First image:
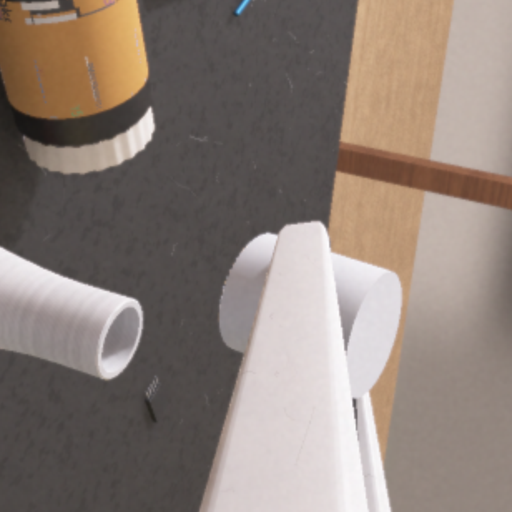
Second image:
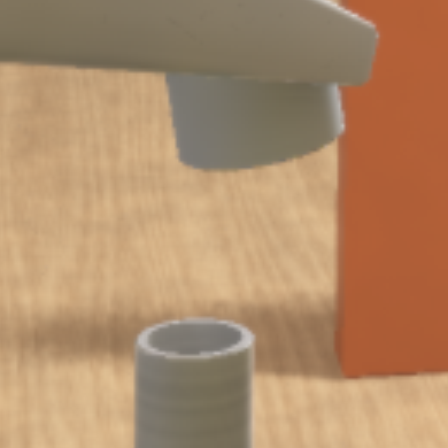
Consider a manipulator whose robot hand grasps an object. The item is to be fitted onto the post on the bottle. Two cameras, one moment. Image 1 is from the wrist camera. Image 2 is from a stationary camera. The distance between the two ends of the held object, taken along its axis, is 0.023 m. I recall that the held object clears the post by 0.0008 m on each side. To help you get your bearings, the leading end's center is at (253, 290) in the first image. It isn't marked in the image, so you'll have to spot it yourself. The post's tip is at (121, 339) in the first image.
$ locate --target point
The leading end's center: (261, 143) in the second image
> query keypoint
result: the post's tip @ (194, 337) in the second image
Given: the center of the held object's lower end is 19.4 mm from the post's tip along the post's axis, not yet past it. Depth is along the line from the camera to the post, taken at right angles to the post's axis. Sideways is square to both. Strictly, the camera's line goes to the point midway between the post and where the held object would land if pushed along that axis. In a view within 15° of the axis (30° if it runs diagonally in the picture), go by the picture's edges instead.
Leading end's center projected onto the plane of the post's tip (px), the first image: (153, 262)
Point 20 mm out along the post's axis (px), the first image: (226, 373)
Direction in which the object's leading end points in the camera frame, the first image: [-0.87, -0.18, 0.47]
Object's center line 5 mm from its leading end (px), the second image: (255, 102)
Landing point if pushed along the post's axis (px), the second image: (260, 302)
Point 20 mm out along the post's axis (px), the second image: (195, 168)
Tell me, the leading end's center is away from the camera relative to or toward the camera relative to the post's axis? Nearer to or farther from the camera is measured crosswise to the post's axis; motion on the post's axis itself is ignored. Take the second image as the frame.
Away
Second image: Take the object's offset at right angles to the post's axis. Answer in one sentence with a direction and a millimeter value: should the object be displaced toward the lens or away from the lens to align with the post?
It should be displaced 11.5 mm toward the lens.
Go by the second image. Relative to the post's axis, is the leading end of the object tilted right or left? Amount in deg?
9.3° right
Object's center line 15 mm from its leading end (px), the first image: (330, 318)
